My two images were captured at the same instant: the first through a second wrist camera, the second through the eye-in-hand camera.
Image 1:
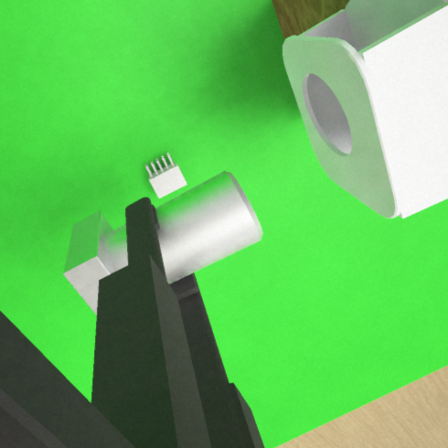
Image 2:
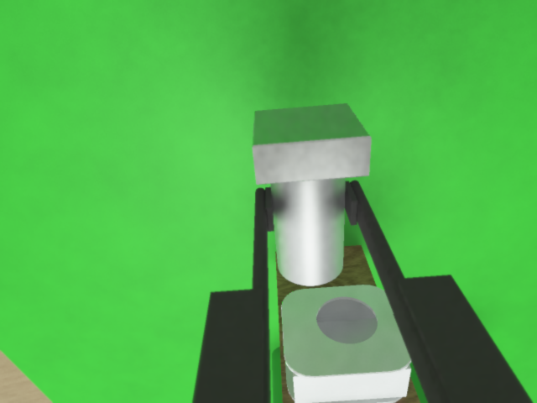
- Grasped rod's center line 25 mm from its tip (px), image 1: (188, 233)
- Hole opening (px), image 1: (325, 116)
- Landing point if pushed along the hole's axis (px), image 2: (311, 317)
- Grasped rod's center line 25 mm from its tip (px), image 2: (308, 221)
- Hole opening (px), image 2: (346, 318)
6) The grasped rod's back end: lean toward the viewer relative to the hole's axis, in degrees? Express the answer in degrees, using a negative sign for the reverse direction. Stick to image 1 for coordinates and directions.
0
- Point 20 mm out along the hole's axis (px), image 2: (347, 289)
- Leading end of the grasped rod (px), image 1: (246, 203)
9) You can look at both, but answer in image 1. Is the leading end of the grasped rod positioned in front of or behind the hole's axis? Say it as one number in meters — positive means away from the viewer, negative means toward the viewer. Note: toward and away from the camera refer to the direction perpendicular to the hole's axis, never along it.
0.0097
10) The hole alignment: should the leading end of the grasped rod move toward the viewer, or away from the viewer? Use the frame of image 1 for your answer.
Toward
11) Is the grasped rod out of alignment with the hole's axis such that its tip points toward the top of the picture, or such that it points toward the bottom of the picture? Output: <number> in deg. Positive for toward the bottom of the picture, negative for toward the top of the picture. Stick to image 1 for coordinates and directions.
0
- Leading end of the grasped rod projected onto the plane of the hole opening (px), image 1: (336, 157)
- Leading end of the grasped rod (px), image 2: (310, 265)
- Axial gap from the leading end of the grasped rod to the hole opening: 0.0347 m
